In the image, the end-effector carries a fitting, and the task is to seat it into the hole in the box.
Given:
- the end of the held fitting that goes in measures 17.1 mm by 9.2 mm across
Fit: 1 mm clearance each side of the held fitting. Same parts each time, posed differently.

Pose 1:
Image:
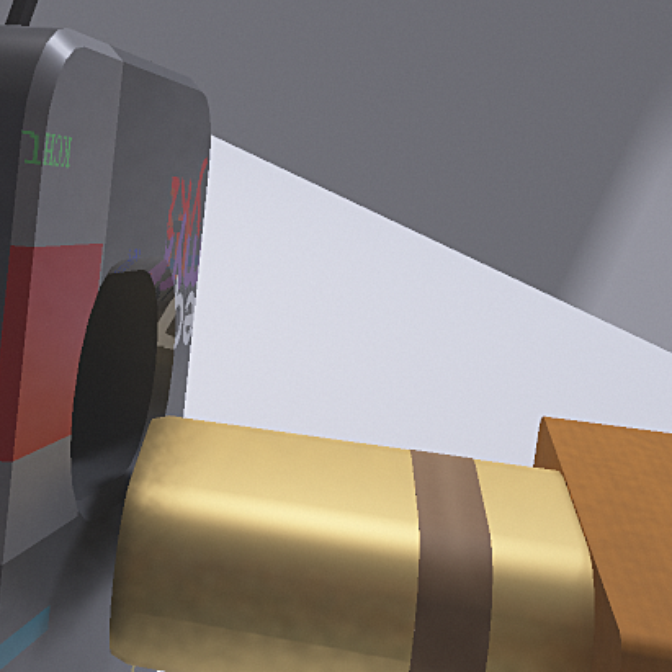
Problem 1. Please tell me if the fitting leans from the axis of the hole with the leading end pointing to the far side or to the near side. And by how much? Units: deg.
7 deg to the near side
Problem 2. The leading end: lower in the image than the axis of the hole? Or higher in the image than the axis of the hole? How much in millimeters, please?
7.4 mm lower
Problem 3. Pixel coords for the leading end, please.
(133, 530)

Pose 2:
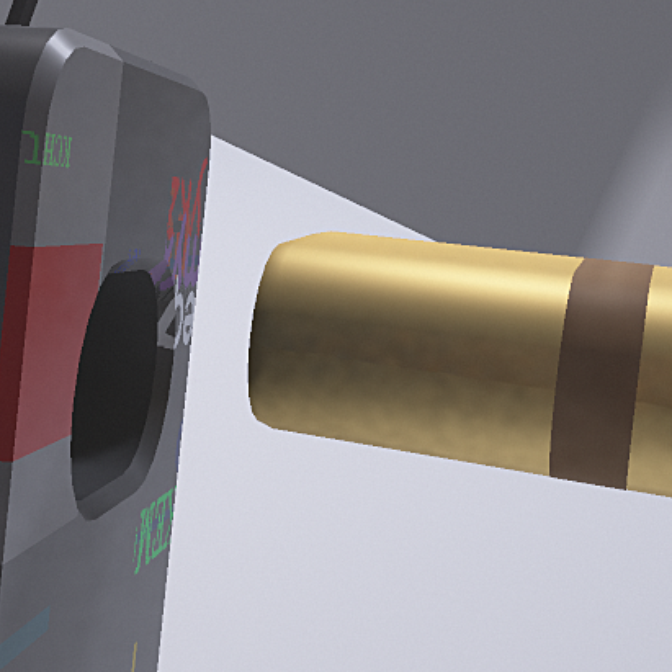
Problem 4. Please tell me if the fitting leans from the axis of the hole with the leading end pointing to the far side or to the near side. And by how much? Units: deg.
4 deg to the far side
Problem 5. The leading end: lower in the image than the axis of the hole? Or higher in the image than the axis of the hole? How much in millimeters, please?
4.1 mm higher
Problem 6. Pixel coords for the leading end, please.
(289, 323)

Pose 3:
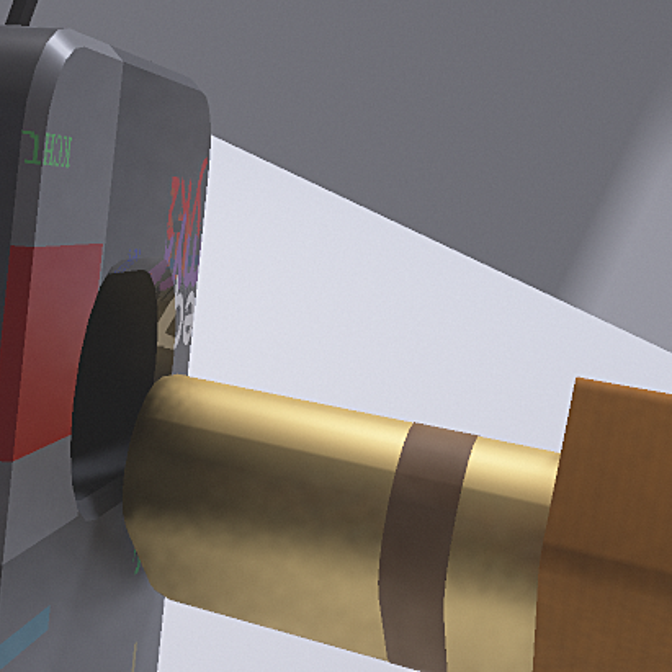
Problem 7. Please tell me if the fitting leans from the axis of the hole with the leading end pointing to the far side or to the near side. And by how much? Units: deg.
4 deg to the far side
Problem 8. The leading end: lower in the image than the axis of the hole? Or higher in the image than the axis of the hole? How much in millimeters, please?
5.2 mm lower
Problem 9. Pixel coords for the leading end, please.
(162, 486)
